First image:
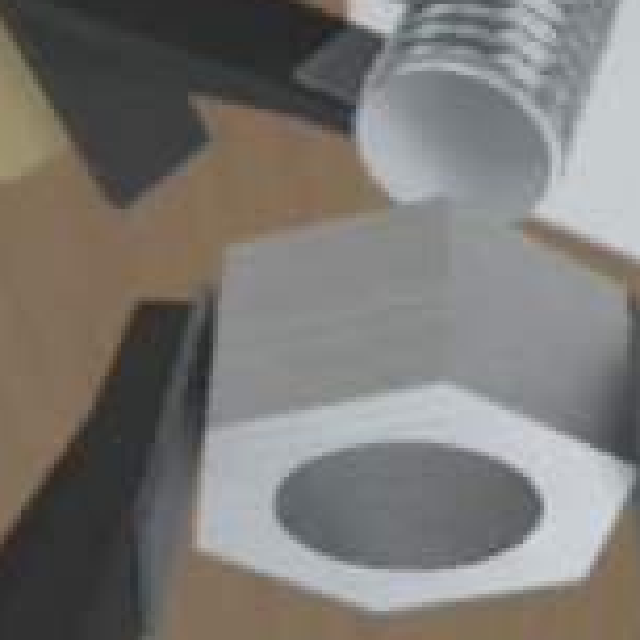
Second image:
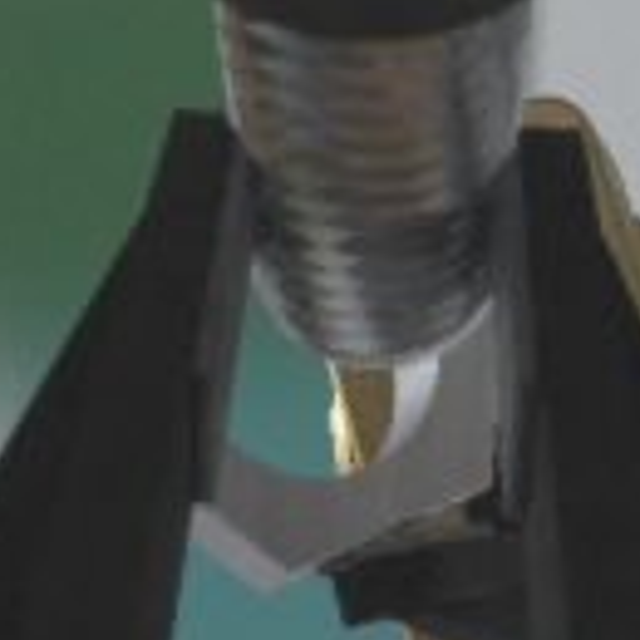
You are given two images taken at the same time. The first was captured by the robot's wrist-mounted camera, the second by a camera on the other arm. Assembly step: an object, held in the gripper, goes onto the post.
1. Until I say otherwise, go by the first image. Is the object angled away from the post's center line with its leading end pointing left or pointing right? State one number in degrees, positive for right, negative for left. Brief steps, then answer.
Leading end at (413, 328)
10 mm back along its center line: (410, 432)
If it were straight, that would be at (376, 417)
The difference has a component of 37.1 px right
At about 12.54 px/mm, that's 37.1 / 12.54 = 3.0 mm
Its back end leans asin(3.0 / 10) = 17° that way, so its leading end points left
Answer: -17
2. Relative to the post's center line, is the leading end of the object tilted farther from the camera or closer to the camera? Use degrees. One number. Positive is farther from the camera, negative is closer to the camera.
-4
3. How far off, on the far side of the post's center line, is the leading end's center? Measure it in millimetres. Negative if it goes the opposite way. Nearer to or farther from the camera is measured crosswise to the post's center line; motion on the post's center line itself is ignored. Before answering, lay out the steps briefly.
The first image: leading end at (413, 328), post at (453, 151)
The second image: leading end at (318, 352), post at (378, 258)
Let g be the gap along the axis, d the offset away from the first image's camera, and s the offset to the right in the first image
s ≈ 2.8 mm
In the first image it looks 14.9 mm out along the axis: 0.68 g + 0.73 d - 0.01 s = 14.9
In the second image it looks -5.2 mm across the axis (right is positive): -0.86 d - 0.51 s = -5.2
Solving: g = 17.2 mm, d = 4.4 mm
Answer: 4.4
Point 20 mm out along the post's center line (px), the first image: (385, 307)
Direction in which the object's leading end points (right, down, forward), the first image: [0.00, -0.78, 0.62]
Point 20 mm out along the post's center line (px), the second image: (379, 366)
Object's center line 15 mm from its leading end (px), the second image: (289, 385)
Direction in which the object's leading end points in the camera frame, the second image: [0.23, -0.35, -0.91]
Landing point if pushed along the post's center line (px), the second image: (310, 257)
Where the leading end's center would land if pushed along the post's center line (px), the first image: (468, 196)
